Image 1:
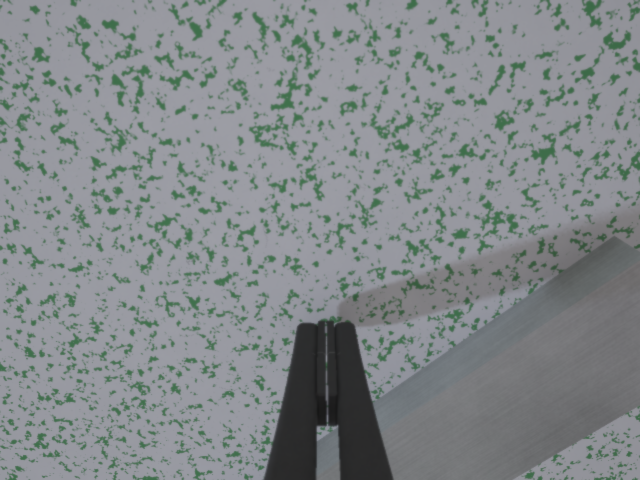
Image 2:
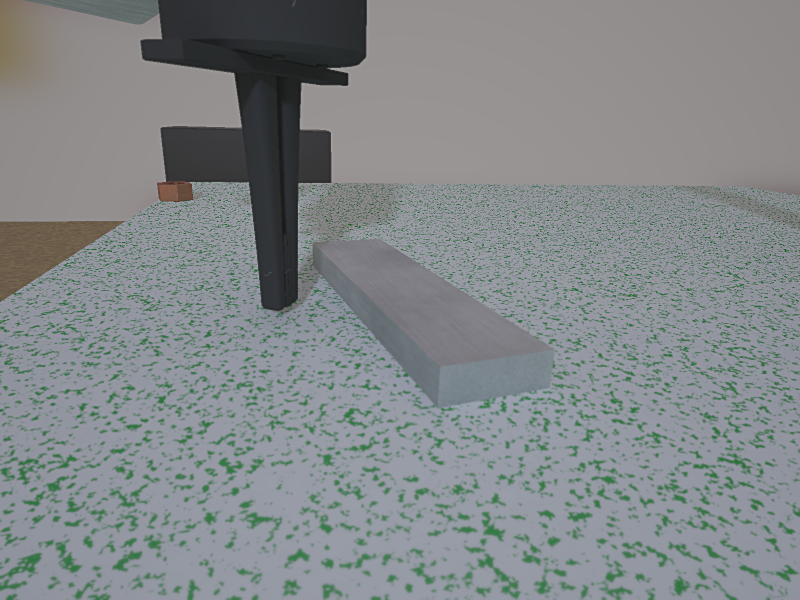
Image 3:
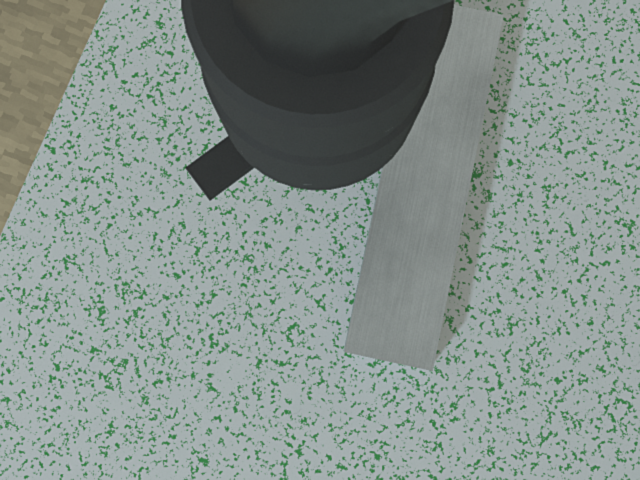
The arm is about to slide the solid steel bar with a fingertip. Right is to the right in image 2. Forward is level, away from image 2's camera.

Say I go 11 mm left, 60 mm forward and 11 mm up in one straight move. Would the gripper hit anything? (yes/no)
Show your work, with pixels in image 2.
Path of the gripper's tip: (280, 304) to (282, 250)
Height above the table: 6 mm to 17 mm
Nothing is in the way.
Answer: no
